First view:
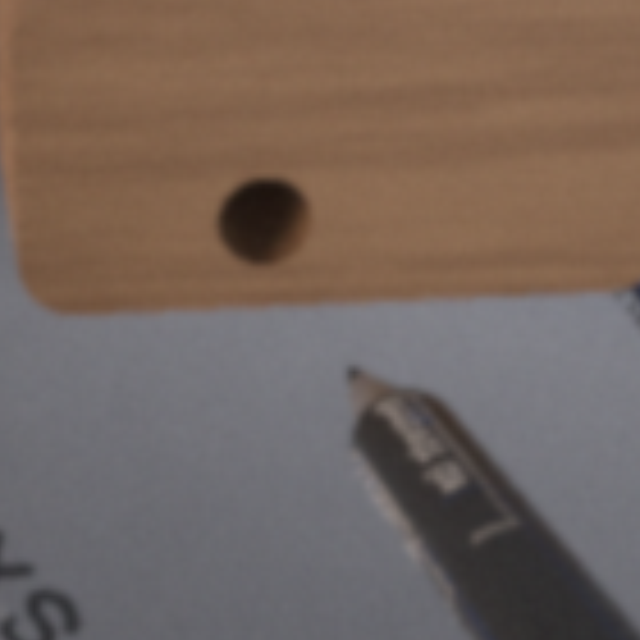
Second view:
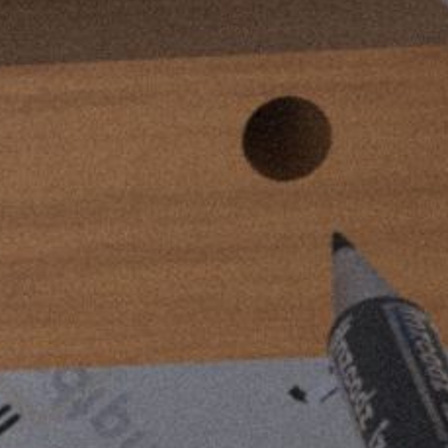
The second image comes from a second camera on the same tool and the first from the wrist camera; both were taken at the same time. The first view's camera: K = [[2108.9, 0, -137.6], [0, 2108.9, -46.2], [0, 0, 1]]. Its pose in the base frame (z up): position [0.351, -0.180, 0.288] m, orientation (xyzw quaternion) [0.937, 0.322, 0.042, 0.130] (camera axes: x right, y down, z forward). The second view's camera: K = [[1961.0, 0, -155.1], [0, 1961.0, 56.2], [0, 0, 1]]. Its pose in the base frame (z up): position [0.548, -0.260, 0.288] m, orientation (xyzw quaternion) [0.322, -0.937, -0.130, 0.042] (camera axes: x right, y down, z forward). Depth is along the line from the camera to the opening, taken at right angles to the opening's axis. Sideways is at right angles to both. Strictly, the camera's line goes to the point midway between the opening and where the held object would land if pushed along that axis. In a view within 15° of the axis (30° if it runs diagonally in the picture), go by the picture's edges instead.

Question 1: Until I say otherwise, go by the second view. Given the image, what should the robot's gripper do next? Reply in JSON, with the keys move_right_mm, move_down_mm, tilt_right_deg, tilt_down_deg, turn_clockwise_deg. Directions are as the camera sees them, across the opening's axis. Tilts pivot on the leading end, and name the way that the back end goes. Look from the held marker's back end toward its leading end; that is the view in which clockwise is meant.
{"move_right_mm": 2.6, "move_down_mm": 1.2, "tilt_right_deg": 1, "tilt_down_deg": -9, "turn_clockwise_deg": 0}
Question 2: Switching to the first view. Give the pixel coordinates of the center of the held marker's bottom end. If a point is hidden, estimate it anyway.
(351, 371)
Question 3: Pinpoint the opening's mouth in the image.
(264, 221)
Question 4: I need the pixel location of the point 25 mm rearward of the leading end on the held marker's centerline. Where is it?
(415, 455)
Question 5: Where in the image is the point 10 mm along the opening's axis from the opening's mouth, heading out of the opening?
(279, 254)
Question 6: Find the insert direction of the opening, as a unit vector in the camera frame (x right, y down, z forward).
[0.00, -0.27, 0.96]
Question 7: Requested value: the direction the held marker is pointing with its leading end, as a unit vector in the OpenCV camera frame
[-0.01, -0.12, 0.99]
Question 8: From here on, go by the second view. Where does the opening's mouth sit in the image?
(286, 139)
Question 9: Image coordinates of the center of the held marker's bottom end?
(336, 235)
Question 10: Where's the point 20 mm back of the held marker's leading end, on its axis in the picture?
(376, 331)
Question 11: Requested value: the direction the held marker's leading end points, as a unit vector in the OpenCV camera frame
[0.02, -0.41, 0.91]
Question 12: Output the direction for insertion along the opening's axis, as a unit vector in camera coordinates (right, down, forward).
[0.00, -0.27, 0.96]
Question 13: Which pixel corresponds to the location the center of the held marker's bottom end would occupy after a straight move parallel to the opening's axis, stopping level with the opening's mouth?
(267, 130)
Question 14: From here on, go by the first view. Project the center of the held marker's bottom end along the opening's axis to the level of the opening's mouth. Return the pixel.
(285, 230)
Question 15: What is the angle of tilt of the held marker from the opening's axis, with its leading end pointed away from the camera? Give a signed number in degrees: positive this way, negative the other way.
+7
